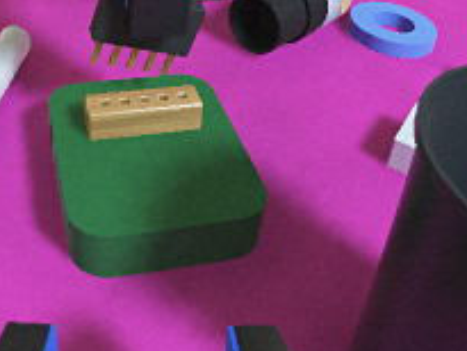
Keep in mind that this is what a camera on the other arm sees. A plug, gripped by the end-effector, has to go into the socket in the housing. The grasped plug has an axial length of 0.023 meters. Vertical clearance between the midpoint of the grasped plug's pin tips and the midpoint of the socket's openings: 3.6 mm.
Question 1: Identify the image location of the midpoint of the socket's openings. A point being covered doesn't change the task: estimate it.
(143, 99)
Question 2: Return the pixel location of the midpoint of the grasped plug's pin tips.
(129, 67)
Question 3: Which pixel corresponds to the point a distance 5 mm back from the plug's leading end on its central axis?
(134, 52)
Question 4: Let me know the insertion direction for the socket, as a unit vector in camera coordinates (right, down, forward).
[-0.03, 0.82, 0.58]
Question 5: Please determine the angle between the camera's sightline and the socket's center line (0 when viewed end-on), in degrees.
56°
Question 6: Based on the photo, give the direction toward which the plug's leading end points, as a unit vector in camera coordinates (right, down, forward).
[-0.32, 0.76, 0.56]
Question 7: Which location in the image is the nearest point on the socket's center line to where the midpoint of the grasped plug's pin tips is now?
(144, 87)
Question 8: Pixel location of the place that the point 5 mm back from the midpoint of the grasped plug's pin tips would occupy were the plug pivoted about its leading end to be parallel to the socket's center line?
(129, 51)
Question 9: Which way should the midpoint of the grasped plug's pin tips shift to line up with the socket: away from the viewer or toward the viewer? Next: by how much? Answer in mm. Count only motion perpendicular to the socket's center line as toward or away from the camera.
toward, 9.5 mm
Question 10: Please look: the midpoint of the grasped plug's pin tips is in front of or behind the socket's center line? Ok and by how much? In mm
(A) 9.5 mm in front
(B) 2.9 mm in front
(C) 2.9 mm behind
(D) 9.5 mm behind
D
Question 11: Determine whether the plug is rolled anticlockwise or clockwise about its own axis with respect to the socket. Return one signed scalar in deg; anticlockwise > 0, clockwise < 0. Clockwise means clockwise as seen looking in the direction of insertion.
0
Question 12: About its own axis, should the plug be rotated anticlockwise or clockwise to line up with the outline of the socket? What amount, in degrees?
0°
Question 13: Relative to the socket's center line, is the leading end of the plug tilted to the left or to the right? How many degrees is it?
left, 17°
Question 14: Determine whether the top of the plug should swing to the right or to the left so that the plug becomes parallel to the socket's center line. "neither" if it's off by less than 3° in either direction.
left
